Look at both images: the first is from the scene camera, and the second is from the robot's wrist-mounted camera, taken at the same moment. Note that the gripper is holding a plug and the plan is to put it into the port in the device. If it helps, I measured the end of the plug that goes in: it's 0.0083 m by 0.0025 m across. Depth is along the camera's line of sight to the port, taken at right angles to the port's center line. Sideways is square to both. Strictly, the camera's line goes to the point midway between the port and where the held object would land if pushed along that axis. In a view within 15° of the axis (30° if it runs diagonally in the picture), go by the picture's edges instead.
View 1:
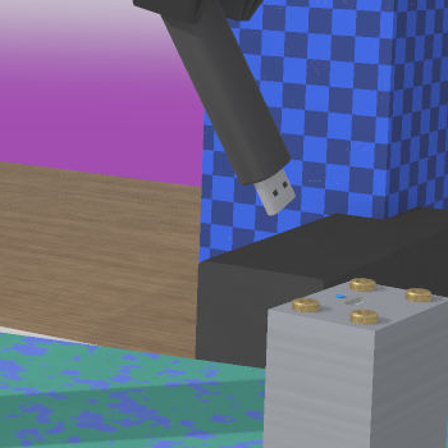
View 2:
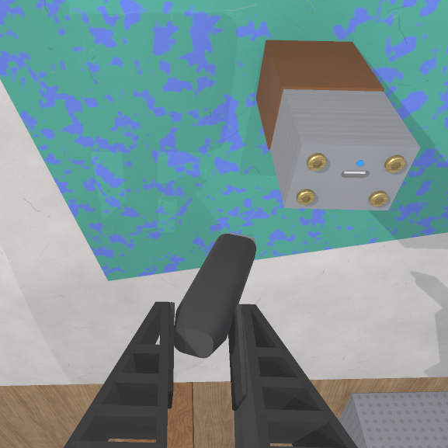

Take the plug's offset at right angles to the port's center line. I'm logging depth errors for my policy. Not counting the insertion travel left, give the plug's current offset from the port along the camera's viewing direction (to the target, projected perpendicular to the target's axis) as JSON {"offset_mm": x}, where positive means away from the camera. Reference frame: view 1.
{"offset_mm": -34}
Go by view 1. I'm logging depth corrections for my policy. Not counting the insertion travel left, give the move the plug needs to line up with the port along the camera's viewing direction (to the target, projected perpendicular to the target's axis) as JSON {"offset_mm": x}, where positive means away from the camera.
{"offset_mm": 34}
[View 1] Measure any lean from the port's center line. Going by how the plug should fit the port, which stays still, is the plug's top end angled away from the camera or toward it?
The top end is angled 6 degrees toward the camera.
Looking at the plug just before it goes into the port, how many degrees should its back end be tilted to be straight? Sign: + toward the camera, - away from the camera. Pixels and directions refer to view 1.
-6°
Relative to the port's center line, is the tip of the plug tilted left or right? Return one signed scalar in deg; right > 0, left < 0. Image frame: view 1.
26
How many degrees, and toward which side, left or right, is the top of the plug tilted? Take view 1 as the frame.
26 degrees, left
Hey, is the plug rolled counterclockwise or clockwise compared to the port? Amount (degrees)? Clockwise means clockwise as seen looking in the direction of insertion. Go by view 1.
0°
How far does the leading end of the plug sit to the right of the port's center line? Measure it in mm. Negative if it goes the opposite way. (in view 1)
-15
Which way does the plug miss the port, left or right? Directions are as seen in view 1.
left
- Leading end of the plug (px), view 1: [282, 206]
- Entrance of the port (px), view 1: [357, 300]
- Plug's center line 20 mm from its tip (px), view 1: [236, 109]
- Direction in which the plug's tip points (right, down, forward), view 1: [0.42, 0.90, 0.15]
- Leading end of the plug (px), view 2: [240, 238]
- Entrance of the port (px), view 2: [355, 174]
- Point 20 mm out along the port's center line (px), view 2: [375, 218]
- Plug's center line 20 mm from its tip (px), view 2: [225, 271]
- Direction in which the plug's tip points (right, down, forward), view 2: [0.32, -0.41, 0.85]
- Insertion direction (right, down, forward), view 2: [0.02, -0.73, 0.68]
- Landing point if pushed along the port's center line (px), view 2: [232, 181]
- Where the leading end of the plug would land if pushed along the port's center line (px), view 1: [277, 341]
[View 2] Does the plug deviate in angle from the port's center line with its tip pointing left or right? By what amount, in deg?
8° right
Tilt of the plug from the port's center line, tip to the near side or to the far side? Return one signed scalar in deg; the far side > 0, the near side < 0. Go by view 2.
26
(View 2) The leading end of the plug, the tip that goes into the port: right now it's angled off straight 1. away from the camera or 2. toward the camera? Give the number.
1
